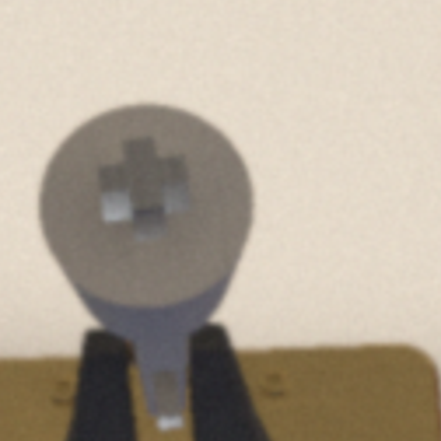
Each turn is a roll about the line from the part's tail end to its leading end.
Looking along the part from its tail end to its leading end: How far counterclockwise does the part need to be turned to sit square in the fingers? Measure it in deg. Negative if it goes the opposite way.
6.2
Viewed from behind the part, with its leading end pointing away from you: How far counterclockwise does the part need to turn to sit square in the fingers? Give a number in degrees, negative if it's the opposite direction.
6.2
